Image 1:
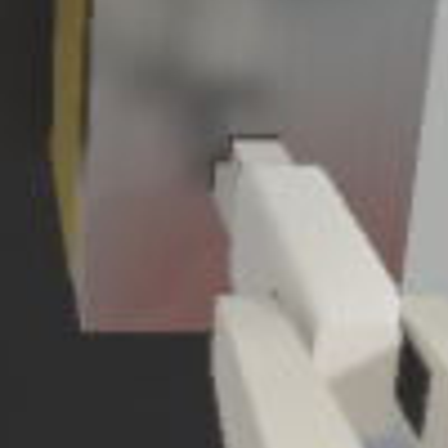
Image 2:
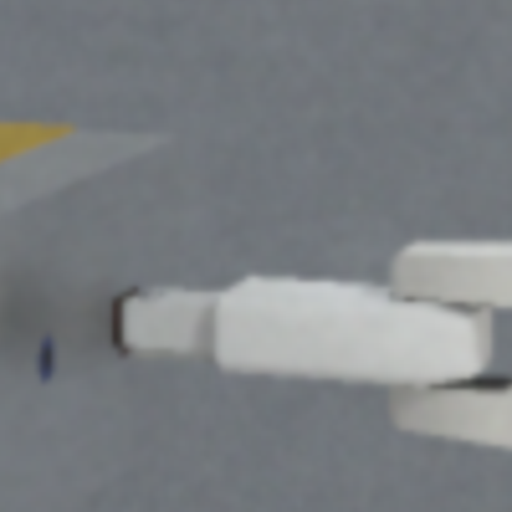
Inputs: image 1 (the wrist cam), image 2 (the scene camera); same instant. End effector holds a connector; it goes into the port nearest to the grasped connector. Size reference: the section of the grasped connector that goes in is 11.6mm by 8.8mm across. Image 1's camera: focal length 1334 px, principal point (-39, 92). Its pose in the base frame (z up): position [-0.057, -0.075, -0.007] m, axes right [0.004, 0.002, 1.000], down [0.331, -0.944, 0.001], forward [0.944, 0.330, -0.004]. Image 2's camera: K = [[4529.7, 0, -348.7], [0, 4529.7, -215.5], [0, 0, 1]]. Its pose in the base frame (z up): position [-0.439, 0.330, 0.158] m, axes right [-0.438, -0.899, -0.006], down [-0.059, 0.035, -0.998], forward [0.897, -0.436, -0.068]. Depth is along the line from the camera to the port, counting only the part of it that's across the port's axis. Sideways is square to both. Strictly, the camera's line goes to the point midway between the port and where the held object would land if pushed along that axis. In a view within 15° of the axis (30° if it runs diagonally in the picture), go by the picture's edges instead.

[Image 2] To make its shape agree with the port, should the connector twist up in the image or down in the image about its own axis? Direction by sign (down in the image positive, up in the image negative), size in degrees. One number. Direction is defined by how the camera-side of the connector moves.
0.0
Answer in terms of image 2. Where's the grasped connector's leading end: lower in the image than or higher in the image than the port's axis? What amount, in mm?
0 mm
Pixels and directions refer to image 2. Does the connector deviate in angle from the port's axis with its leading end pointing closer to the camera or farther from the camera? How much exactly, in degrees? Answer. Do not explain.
0.2° closer
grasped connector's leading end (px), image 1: (252, 179)
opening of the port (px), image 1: (251, 174)
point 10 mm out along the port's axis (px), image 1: (266, 204)
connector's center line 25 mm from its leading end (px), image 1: (294, 262)
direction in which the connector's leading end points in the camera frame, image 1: [0.00, -0.35, 0.94]
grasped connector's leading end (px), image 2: (135, 316)
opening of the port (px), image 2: (126, 316)
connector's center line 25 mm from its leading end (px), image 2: (299, 328)
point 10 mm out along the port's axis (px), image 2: (191, 321)
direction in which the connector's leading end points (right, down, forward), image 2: [-0.91, -0.02, 0.41]
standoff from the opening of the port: 1 mm
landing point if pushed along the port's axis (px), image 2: (126, 316)
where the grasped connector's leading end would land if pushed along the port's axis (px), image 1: (251, 175)
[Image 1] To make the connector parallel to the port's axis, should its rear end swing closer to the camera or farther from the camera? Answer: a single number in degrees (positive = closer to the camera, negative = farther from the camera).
0.3
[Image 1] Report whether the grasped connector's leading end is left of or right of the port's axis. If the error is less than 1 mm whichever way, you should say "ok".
ok
